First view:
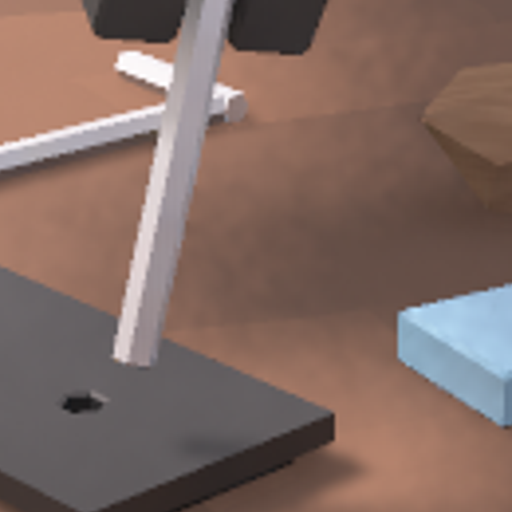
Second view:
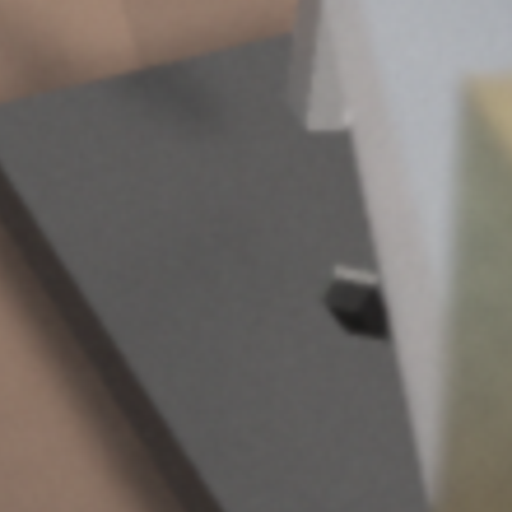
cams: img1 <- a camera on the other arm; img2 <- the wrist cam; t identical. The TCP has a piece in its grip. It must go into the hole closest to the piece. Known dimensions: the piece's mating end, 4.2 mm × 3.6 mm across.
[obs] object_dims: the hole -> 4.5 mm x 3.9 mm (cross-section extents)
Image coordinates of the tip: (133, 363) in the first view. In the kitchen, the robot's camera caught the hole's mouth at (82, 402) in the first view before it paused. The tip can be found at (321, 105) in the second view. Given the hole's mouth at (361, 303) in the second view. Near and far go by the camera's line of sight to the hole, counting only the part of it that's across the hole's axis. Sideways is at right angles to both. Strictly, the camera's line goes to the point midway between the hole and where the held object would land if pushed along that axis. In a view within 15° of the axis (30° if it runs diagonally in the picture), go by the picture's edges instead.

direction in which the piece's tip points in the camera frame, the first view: [-0.22, 0.92, 0.32]
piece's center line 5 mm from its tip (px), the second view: (328, 57)
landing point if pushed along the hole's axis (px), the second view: (282, 182)
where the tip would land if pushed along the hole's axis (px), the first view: (135, 431)
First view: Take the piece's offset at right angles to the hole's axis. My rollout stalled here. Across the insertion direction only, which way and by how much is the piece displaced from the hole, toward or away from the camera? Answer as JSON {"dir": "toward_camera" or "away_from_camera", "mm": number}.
{"dir": "toward_camera", "mm": 7}
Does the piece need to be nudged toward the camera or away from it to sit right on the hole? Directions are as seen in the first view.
Away from it
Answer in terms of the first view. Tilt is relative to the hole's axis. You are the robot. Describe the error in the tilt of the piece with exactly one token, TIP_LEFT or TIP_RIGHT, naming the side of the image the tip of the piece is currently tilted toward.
TIP_LEFT
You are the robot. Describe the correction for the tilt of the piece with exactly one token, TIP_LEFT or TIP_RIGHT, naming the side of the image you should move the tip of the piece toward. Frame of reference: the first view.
TIP_RIGHT
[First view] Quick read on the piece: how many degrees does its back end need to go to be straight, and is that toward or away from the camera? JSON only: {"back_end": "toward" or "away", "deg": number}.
{"back_end": "toward", "deg": 13}
